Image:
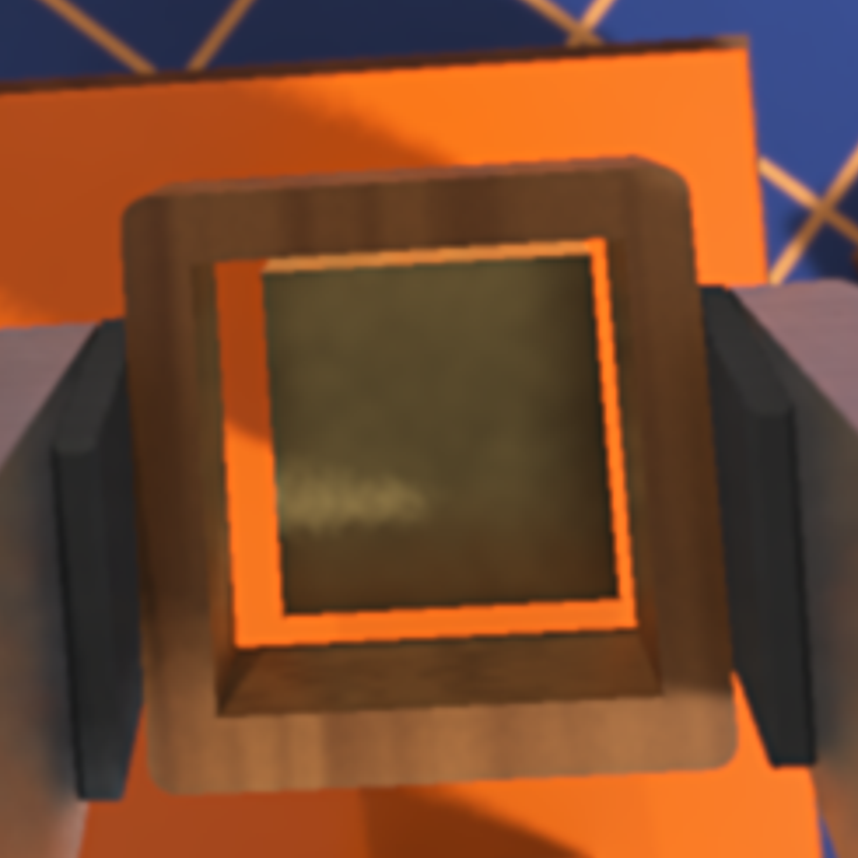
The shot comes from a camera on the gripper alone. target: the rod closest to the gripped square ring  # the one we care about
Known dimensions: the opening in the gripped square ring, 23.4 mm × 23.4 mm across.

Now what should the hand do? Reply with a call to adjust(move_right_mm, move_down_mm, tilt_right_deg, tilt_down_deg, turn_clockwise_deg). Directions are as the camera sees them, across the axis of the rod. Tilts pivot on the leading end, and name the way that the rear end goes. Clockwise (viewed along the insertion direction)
adjust(1.1, 0.5, 0, 0, 0)

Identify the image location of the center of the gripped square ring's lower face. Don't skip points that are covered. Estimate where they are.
(421, 431)

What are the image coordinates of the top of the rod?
(438, 433)

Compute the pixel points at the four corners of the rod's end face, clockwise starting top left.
(261, 272), (592, 253), (621, 600), (282, 617)

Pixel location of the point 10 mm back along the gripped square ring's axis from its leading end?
(421, 460)

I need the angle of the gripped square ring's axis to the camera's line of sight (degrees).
9 degrees

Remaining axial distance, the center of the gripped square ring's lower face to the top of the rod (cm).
Hard to tell when looking along the axis: probably 0 to 0.6 cm. A side view would help.

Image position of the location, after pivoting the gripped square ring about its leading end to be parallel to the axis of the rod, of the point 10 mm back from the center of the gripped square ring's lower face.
(422, 460)

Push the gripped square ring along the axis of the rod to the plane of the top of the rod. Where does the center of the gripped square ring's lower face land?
(420, 424)
